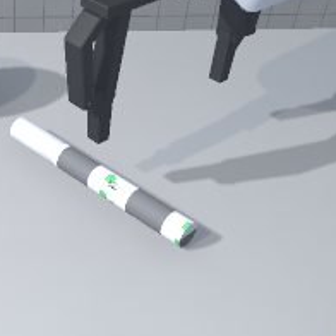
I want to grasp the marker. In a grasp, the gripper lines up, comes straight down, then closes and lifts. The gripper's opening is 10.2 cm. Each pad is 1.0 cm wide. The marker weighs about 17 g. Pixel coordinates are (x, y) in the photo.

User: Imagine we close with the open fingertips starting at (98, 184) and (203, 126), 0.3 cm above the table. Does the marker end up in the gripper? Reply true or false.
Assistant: false
